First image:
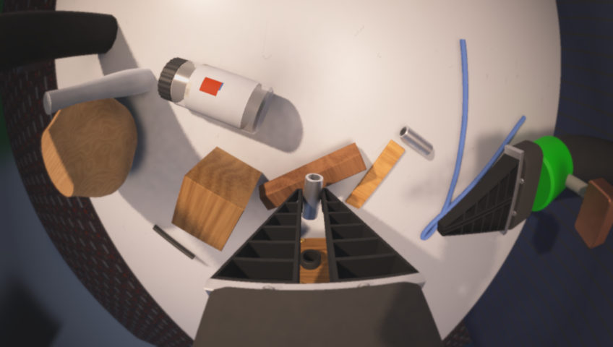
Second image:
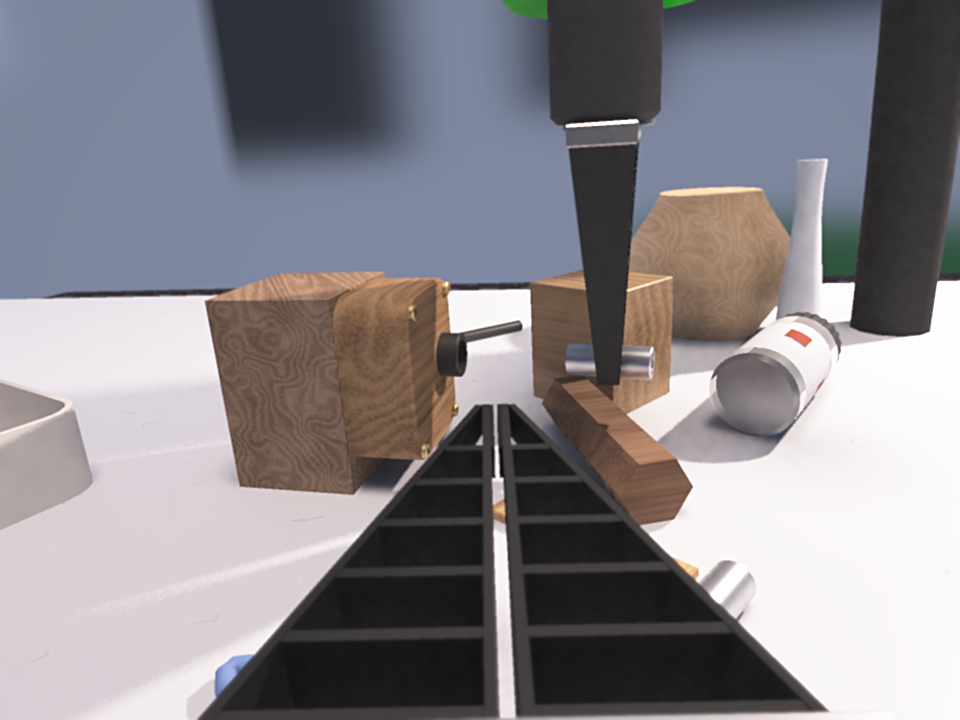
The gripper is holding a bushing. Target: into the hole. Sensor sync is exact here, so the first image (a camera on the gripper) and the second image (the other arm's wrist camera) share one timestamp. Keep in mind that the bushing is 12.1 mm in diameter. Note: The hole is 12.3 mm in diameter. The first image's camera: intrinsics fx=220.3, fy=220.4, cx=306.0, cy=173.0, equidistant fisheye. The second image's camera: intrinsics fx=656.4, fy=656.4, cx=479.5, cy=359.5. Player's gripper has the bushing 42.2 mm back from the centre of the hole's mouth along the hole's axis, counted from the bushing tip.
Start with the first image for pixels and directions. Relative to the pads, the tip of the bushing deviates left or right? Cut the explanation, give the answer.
Left

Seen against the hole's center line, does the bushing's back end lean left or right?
Right

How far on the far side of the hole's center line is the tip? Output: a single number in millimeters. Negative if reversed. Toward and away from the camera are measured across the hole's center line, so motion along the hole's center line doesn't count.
0.9

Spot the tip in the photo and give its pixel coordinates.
(309, 215)

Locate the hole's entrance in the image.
(310, 255)

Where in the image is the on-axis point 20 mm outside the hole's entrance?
(309, 238)

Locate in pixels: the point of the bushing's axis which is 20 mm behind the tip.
(312, 191)

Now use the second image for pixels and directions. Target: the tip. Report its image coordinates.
(569, 358)

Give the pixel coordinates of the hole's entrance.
(462, 354)

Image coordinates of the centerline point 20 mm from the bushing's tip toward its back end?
(622, 361)

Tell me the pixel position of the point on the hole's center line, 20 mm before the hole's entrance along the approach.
(512, 355)

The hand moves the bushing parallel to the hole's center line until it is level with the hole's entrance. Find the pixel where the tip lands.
(462, 356)

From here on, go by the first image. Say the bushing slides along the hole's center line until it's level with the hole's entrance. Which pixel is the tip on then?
(310, 255)
